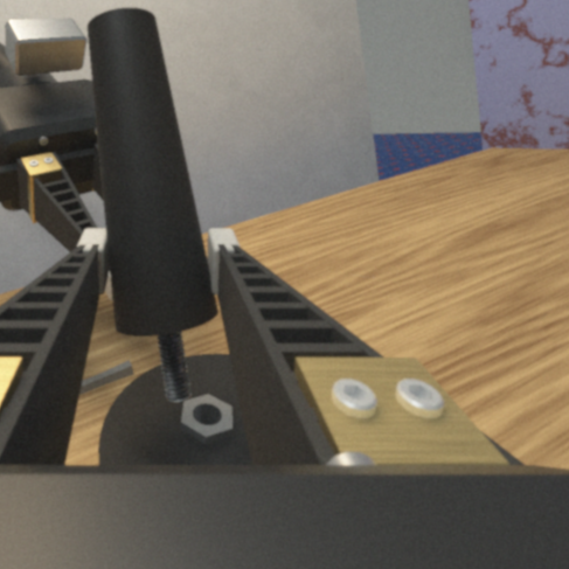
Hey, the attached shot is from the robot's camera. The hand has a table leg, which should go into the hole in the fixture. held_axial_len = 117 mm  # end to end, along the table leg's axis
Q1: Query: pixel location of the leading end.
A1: [178, 396]
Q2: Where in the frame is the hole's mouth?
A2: [207, 414]
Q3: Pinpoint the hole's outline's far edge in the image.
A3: [206, 403]
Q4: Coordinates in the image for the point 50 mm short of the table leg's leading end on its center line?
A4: [153, 229]
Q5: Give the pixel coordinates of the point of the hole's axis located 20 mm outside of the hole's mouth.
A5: [208, 355]
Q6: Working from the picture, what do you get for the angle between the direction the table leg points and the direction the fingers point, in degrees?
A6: 109°
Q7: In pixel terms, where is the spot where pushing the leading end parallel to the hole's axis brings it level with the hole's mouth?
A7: [178, 425]
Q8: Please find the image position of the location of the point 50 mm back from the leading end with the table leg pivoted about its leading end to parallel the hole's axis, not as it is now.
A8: [180, 236]
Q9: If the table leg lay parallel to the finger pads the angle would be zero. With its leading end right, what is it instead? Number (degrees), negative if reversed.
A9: +9
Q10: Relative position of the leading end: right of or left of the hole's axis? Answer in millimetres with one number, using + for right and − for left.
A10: -8.7
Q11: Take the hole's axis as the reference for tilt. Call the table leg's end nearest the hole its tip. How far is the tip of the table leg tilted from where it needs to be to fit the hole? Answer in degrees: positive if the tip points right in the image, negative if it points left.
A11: +10°
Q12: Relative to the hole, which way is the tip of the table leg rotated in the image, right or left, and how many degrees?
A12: Right, 10 degrees
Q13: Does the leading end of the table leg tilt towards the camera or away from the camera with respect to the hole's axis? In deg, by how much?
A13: towards, 14°
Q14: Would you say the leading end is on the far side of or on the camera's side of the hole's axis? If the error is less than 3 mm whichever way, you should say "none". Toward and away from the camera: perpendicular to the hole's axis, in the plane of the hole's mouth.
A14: camera's side
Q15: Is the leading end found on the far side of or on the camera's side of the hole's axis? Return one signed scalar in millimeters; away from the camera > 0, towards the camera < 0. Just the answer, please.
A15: -5.3
